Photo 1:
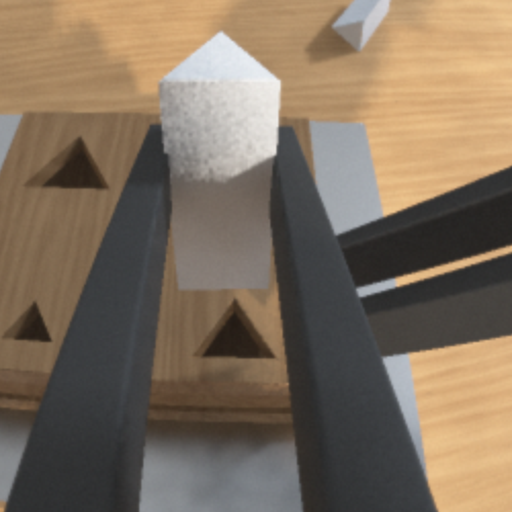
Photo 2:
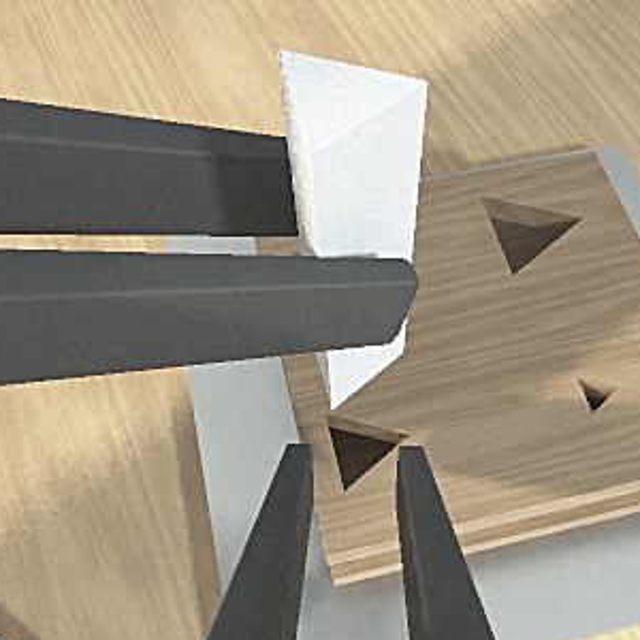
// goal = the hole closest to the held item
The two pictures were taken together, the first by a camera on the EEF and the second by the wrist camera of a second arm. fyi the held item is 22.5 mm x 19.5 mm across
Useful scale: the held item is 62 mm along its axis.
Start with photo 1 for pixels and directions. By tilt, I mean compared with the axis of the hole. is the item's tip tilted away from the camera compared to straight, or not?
no
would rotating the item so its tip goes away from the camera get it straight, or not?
yes
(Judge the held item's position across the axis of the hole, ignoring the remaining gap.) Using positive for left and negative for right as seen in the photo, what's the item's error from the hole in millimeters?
+3.4 mm
